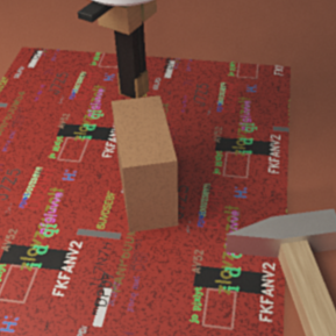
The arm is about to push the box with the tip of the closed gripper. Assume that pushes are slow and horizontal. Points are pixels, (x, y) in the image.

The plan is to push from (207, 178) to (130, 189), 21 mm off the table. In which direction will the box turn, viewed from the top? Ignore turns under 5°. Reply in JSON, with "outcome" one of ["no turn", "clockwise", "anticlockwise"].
{"outcome": "clockwise"}
